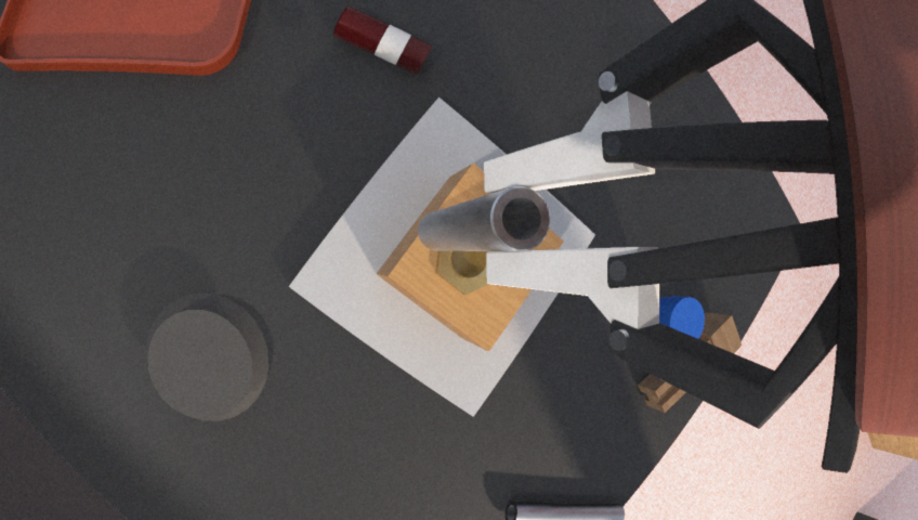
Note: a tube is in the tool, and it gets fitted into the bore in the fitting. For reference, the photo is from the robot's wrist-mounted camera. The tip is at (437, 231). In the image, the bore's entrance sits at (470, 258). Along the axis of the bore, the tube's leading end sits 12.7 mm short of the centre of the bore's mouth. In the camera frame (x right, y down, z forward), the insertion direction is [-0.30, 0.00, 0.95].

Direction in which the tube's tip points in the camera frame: [-0.29, -0.02, 0.96]
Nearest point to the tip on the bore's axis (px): (479, 258)
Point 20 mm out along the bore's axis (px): (484, 258)
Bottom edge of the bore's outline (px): (472, 277)

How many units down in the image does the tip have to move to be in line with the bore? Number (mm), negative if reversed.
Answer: 13.9

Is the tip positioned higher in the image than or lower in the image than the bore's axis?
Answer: Higher

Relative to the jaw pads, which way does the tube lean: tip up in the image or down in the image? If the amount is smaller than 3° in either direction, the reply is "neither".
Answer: neither

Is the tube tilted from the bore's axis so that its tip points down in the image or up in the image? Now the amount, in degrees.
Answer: Up, 1.3°

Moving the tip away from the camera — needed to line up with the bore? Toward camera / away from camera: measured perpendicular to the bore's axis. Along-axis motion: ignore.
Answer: Yes

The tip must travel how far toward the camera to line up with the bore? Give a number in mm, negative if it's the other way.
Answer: -17.6
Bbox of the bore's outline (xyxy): [451, 239, 487, 277]
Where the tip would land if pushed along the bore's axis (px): (430, 232)
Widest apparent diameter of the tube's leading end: 39 px
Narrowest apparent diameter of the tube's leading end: 38 px
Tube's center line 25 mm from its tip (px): (453, 228)
